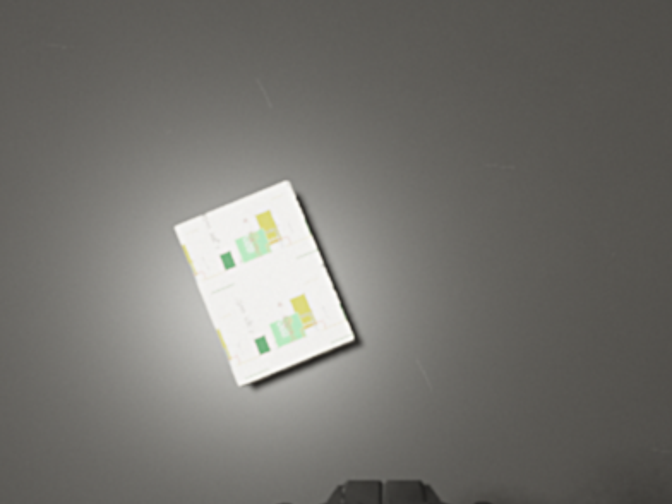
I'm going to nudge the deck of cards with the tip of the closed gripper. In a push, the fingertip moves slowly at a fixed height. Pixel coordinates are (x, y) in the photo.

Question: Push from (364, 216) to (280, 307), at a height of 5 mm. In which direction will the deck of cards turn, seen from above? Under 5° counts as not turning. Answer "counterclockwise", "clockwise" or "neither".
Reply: clockwise
